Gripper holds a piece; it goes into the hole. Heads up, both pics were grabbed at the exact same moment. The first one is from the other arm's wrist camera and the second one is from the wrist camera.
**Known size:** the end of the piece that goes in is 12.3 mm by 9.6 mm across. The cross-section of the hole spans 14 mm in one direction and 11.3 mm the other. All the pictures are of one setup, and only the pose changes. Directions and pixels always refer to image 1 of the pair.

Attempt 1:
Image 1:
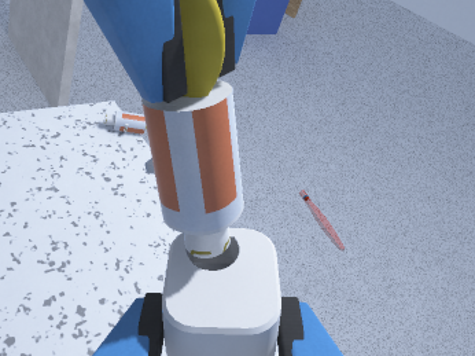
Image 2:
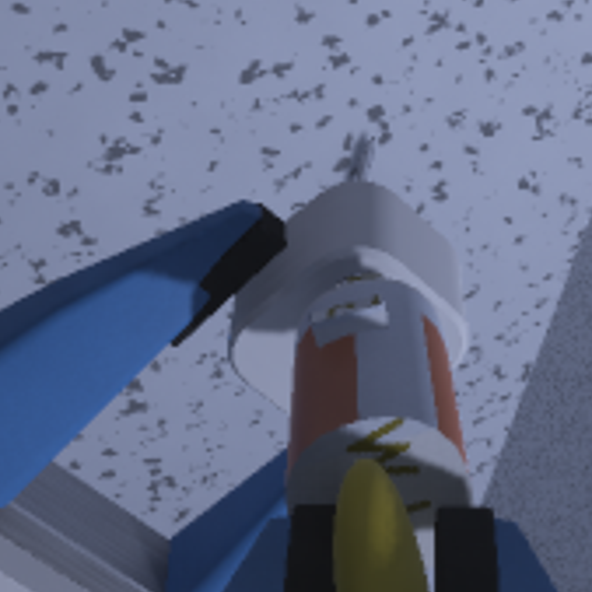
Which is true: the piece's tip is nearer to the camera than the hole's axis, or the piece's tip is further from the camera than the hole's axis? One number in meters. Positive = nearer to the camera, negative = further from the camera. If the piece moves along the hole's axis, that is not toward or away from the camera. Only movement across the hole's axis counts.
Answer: -0.0008
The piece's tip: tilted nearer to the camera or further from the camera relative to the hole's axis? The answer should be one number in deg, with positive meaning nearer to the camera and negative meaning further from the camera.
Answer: 9
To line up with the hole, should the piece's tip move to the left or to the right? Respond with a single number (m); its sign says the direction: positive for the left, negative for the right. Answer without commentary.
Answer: -0.0013

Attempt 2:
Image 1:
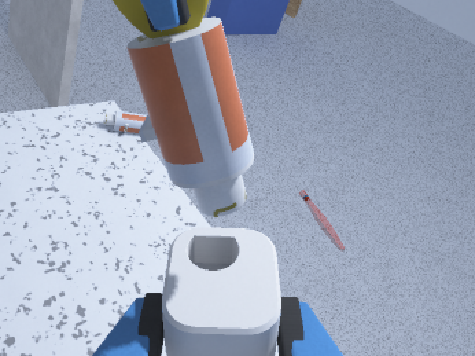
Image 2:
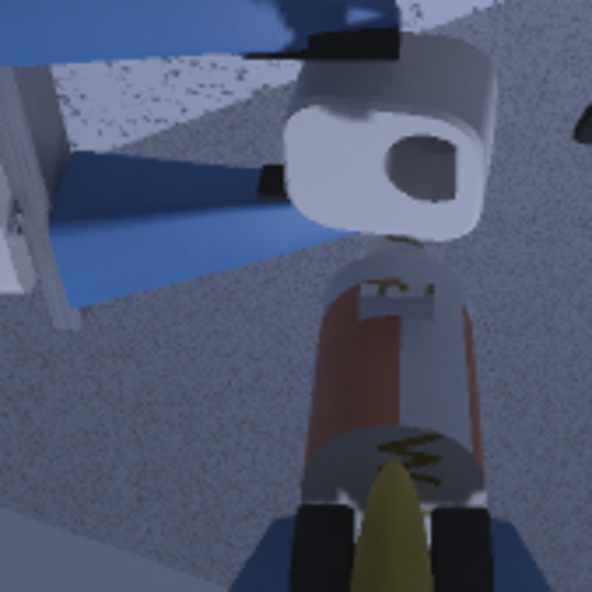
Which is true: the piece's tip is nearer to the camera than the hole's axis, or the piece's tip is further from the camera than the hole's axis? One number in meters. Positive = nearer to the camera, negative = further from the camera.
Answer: 0.0014
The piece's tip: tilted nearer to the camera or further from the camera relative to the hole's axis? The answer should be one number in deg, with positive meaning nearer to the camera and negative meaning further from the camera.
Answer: 10
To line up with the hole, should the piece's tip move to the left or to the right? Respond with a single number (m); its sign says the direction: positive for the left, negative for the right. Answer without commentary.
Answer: 0.0024

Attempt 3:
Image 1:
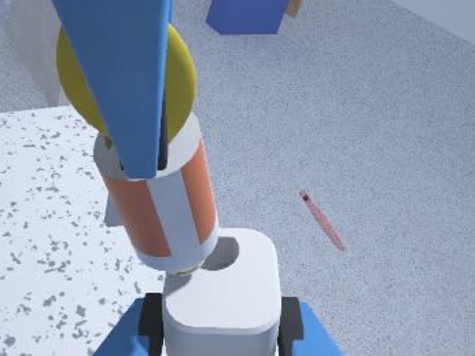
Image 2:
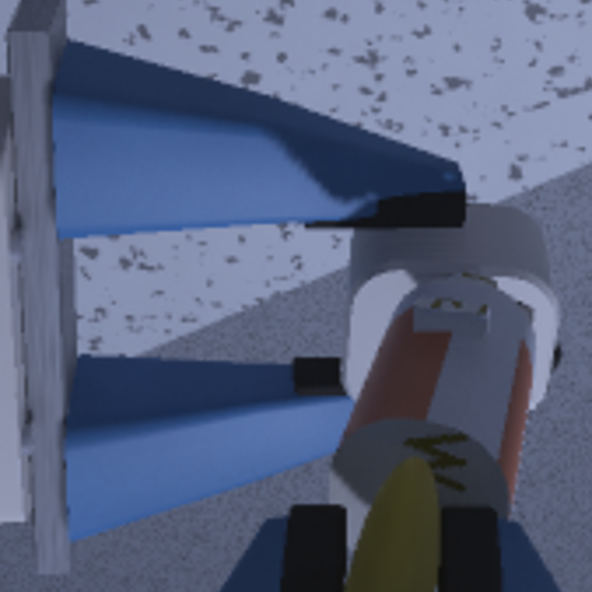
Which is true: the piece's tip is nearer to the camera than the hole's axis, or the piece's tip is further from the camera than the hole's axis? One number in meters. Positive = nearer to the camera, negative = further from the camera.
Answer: 0.0045
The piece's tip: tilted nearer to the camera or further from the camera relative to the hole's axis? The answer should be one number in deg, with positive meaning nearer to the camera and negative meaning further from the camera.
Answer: -11
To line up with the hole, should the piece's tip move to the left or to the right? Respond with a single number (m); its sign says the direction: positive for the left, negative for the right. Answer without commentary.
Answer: -0.0078

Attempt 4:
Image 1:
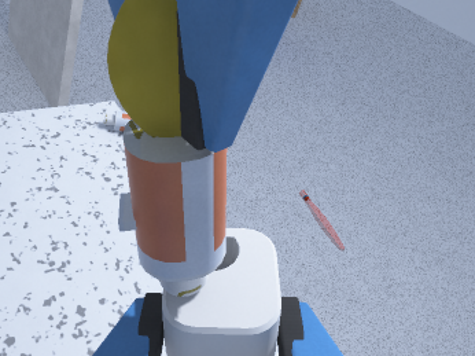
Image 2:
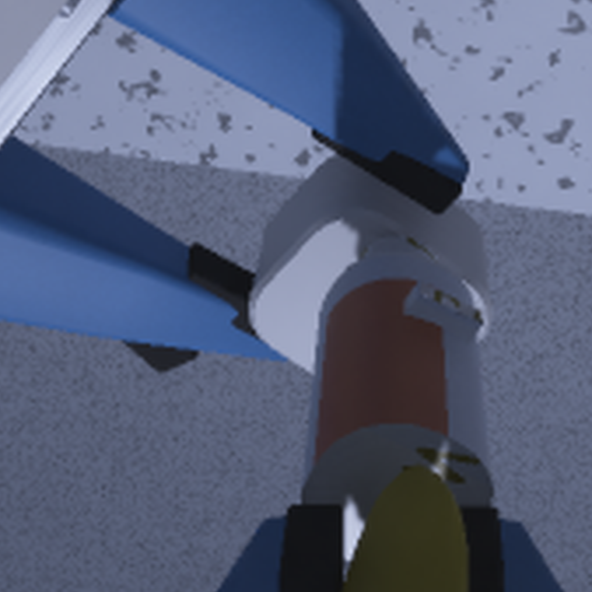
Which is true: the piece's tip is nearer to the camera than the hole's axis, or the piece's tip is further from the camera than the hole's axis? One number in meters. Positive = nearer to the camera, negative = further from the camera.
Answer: 0.0096
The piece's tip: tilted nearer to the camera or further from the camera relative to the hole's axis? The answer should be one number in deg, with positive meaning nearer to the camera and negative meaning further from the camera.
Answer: 0
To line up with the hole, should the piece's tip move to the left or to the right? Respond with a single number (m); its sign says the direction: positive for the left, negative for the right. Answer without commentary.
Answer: -0.0076

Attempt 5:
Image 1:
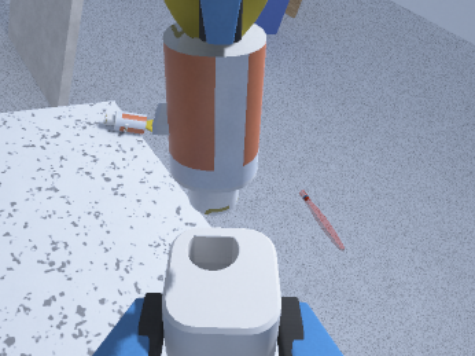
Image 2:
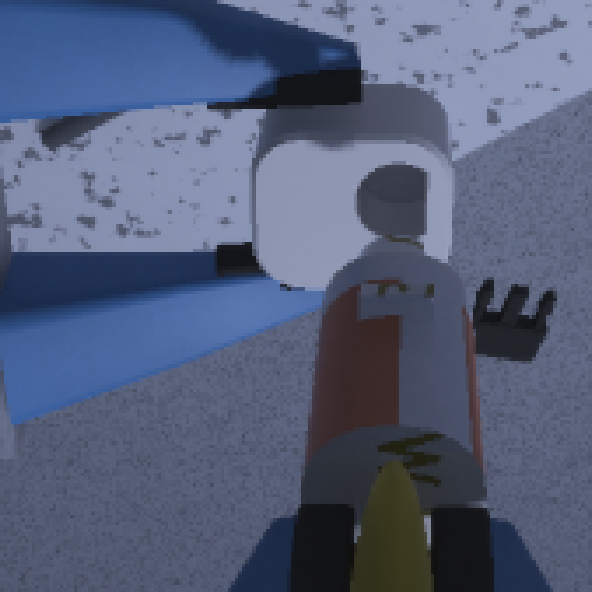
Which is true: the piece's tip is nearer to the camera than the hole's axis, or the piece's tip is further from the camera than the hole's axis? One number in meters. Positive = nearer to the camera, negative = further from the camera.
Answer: 0.0000
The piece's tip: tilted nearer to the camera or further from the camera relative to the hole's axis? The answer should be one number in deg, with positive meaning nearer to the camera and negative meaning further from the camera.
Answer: 0
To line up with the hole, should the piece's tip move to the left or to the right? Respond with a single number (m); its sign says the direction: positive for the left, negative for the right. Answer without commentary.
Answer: 0.0000
